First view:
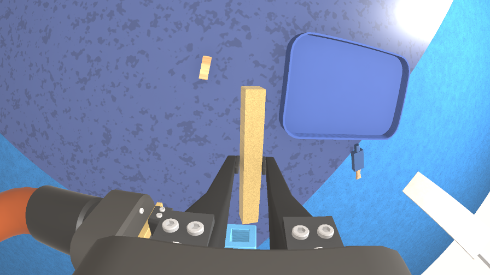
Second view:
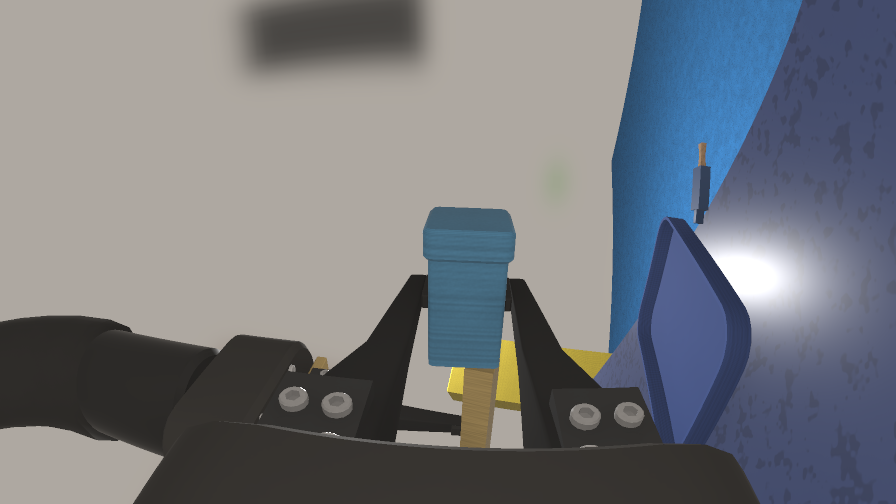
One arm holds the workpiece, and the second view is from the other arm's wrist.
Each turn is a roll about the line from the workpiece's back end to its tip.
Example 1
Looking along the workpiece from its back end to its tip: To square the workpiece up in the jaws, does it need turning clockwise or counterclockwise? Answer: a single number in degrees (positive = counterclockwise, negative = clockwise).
-16
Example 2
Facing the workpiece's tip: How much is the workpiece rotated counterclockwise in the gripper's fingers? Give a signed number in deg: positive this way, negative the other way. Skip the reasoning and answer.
-16
